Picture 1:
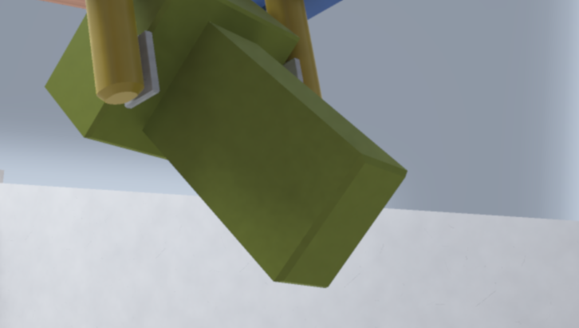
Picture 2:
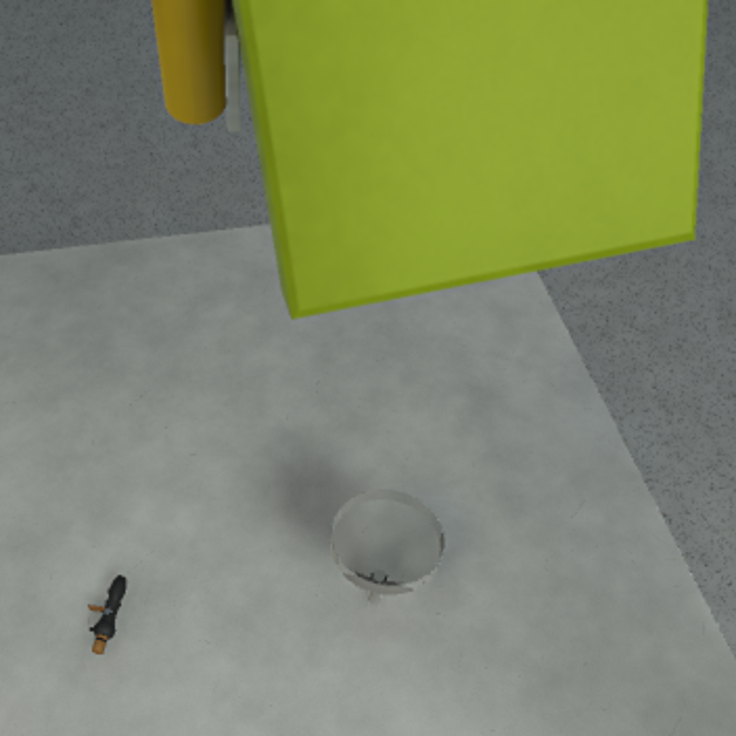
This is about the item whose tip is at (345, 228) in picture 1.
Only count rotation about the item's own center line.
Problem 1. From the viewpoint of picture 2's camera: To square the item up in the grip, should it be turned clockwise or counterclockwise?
Clockwise

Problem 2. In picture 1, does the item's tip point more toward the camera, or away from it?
Toward
